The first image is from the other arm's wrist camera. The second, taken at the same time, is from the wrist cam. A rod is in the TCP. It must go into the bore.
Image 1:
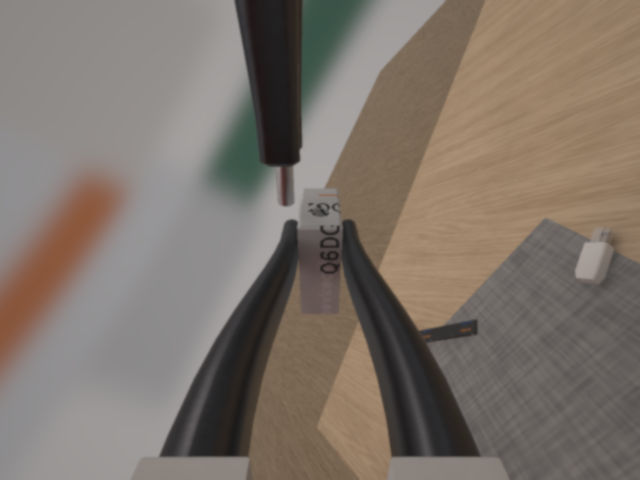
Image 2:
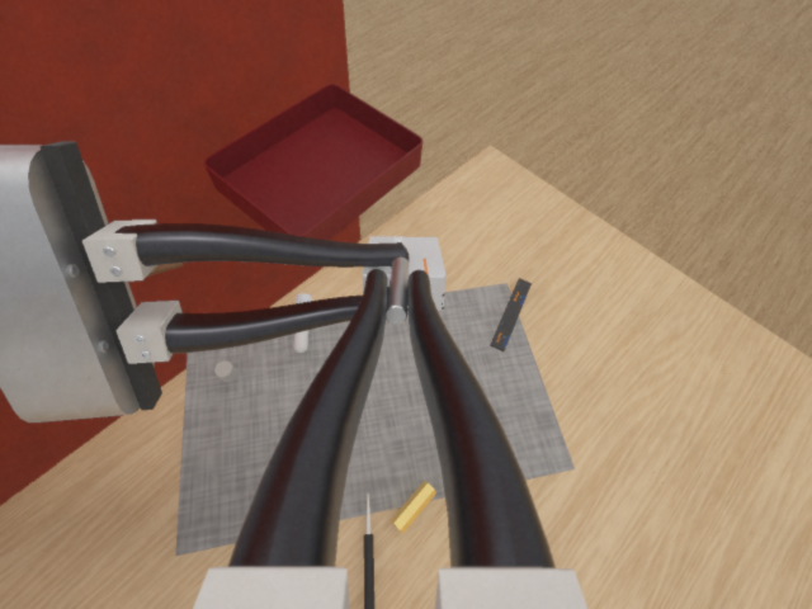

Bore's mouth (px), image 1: (320, 211)
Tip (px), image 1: (286, 202)
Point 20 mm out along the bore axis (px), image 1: (320, 166)
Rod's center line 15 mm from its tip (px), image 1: (284, 170)
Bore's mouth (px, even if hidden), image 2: (390, 294)
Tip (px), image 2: (400, 264)
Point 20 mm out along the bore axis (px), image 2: (389, 317)
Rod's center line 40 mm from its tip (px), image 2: (396, 313)
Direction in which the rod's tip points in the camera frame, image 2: [0.03, -0.49, 0.87]
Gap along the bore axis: 2.0 mm
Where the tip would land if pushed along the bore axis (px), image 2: (400, 263)
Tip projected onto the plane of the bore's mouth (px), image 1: (286, 206)
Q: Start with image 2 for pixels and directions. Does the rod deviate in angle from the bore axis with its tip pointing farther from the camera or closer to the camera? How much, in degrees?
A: Closer, 1°
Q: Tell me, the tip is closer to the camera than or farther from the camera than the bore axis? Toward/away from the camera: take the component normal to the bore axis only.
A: Closer
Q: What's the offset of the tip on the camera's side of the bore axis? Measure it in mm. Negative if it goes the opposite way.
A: +14.9
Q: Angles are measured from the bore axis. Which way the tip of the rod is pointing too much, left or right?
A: It points too much to the right.
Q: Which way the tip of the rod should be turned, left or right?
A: It should be turned to the left.
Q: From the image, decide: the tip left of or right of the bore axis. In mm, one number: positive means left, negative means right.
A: -3.9
